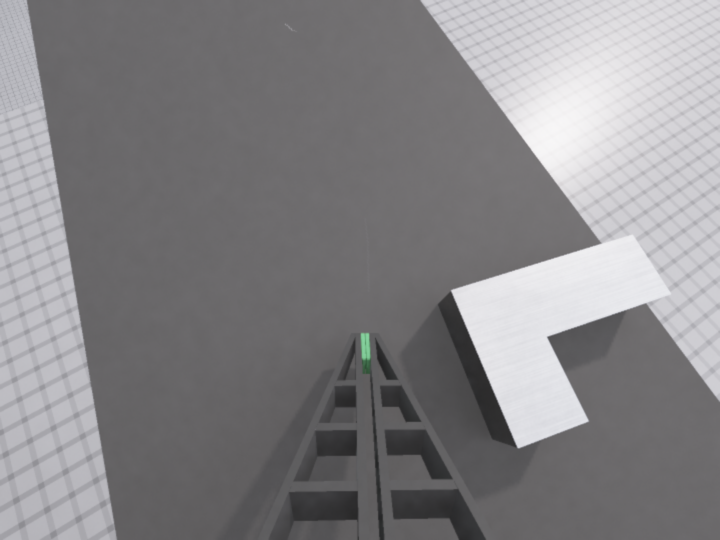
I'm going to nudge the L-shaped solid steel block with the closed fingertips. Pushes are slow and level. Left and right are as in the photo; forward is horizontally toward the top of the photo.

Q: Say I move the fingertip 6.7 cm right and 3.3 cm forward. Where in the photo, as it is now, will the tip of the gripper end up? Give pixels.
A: (512, 267)

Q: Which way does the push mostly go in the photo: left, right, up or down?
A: right

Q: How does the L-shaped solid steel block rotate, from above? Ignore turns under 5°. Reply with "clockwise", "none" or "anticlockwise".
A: clockwise
